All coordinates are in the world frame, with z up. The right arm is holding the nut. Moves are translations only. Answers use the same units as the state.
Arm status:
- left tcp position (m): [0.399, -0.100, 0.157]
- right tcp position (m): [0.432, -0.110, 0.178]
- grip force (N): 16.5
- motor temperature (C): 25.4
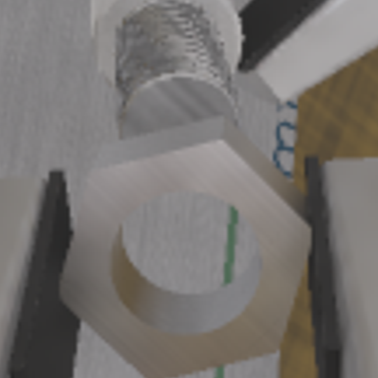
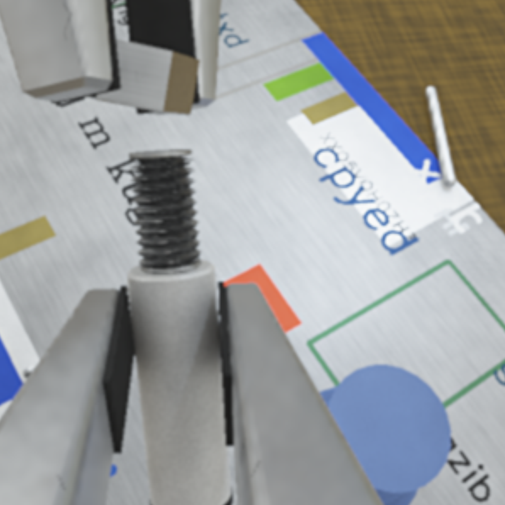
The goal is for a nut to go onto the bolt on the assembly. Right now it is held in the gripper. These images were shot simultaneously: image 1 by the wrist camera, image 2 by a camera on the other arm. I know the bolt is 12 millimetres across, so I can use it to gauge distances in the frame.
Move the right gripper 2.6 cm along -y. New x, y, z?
[0.432, -0.136, 0.178]
